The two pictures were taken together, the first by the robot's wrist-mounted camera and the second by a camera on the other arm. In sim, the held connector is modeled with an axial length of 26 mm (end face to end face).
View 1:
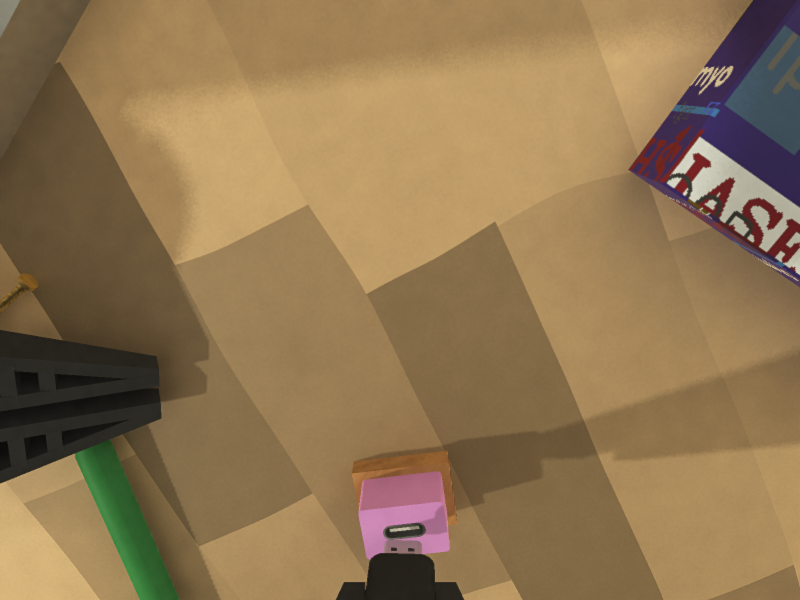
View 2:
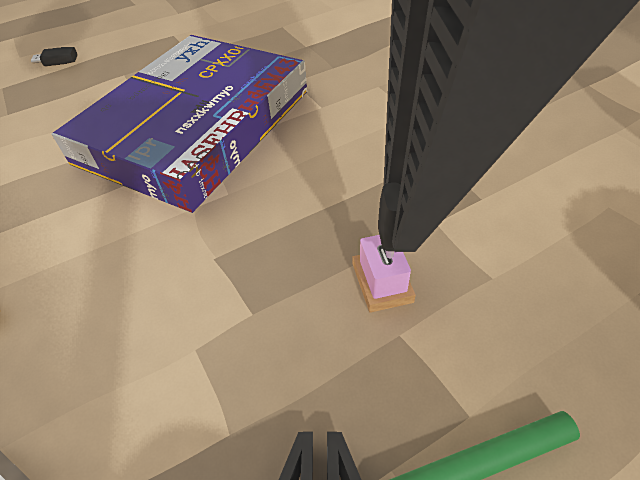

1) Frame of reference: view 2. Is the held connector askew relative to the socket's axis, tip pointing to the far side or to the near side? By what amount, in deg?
1° to the far side
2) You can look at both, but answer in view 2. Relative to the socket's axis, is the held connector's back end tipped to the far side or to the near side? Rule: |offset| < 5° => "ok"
ok
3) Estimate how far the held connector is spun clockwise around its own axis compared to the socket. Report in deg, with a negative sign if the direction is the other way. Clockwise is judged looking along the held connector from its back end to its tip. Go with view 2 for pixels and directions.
8
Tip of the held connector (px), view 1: (403, 544)
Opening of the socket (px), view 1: (404, 531)
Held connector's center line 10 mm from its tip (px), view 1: (401, 576)
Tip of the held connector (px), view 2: (388, 249)
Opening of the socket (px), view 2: (384, 254)
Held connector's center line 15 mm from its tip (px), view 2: (391, 221)
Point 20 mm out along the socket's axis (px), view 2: (388, 216)
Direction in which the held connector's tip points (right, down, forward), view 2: [0.04, 0.63, 0.78]
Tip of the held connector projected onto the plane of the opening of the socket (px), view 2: (387, 254)
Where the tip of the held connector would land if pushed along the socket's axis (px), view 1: (403, 535)
